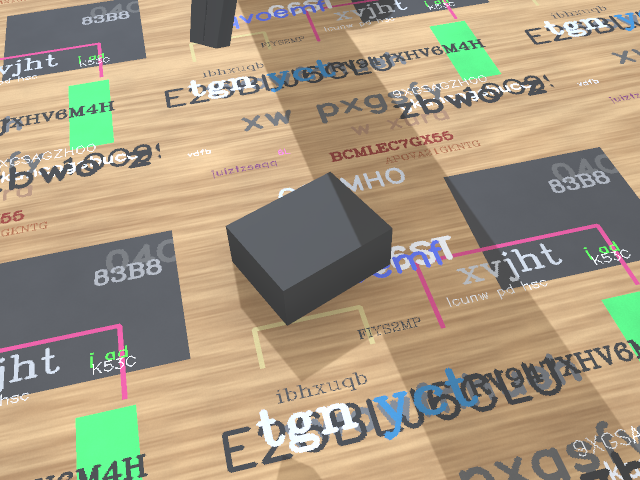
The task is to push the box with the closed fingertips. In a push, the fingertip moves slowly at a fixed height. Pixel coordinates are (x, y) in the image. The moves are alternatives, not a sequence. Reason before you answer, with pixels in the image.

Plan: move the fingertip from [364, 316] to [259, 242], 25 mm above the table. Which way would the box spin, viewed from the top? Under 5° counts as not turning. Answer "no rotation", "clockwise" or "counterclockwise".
Center of mass: [309, 245]
Looking along the push, its line passes 23 mm left of the center of mass.
Pushing on the left turns it clockwise.
Answer: clockwise

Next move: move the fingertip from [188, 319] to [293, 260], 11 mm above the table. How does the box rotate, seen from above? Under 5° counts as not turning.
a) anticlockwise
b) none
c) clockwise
Center of mass: [309, 245]
The line of the push goes through the center of mass.
That leaves almost no lever to turn it.
Answer: b

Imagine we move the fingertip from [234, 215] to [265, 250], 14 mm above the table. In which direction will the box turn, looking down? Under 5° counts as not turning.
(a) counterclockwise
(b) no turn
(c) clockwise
Center of mass: [309, 245]
Looking along the push, its line passes 22 mm right of the center of mass.
Pushing on the right turns it counterclockwise.
Answer: a

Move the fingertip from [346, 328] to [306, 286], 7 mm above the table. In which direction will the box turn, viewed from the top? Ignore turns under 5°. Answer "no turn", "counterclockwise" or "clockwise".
Center of mass: [309, 245]
Looking along the push, its line passes 16 mm left of the center of mass.
Pushing on the left turns it clockwise.
Answer: clockwise

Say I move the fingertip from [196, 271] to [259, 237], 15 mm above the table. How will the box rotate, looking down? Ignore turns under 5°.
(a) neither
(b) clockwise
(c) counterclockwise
Center of mass: [309, 245]
Looking along the push, its line passes 24 mm left of the center of mass.
Pushing on the left turns it clockwise.
Answer: b

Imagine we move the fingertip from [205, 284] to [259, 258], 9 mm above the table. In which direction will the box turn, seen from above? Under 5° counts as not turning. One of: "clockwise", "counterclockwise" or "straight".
Center of mass: [309, 245]
Looking along the push, its line passes 14 mm left of the center of mass.
Pushing on the left turns it clockwise.
Answer: clockwise
